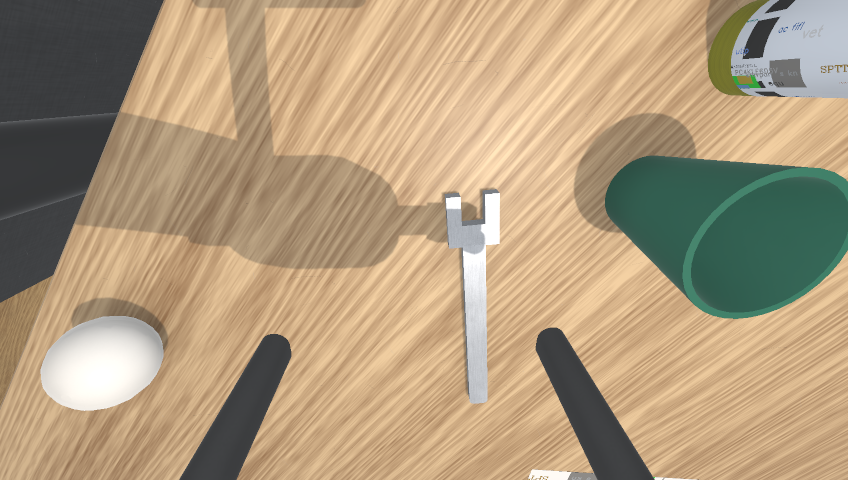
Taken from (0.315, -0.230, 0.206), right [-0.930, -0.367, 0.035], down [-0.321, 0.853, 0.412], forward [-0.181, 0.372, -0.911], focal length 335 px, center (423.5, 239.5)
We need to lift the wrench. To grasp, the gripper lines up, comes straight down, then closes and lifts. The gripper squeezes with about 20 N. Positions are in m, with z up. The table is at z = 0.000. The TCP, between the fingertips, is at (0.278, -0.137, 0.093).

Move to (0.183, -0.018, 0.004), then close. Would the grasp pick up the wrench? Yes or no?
No
